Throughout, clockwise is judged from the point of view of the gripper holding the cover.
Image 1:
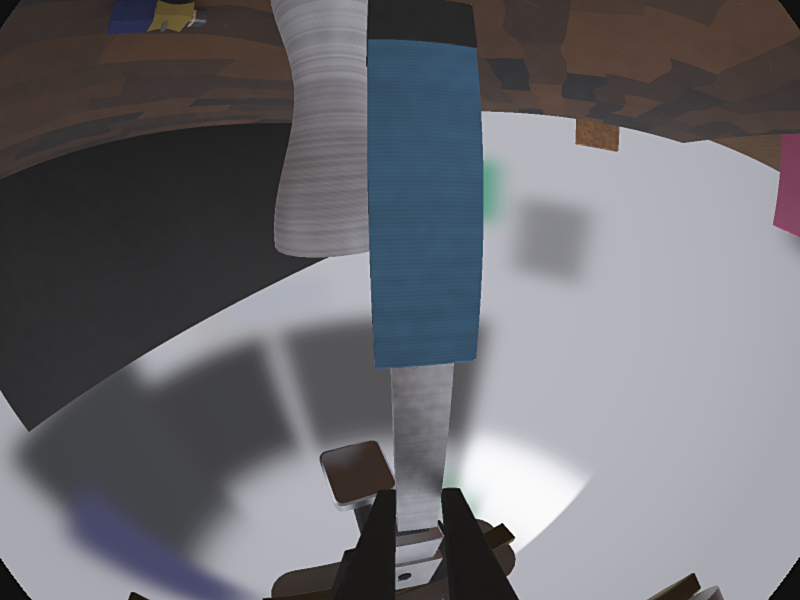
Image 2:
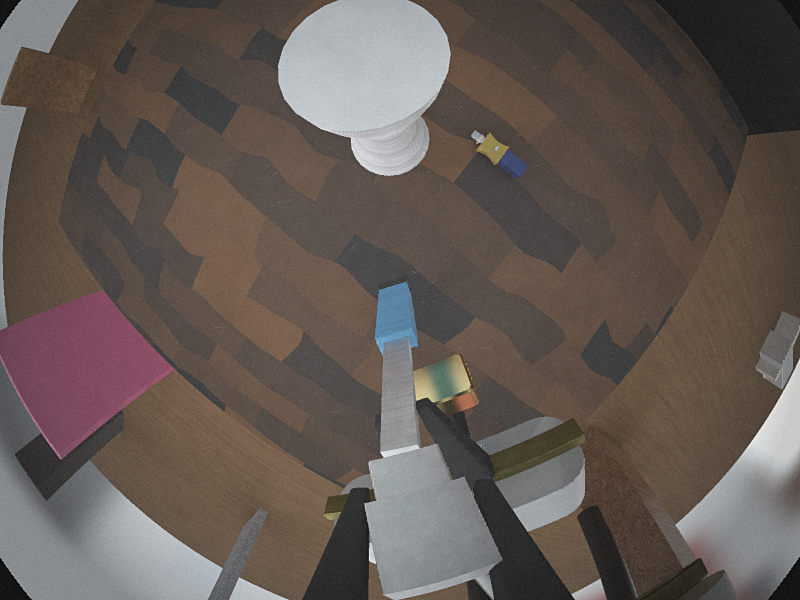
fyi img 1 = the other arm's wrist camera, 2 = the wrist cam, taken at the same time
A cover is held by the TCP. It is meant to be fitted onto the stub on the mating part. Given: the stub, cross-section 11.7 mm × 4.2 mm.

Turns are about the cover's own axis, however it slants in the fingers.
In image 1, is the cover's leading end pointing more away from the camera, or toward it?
Toward
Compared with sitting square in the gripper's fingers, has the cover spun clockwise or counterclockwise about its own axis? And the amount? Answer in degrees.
Counterclockwise, 7°
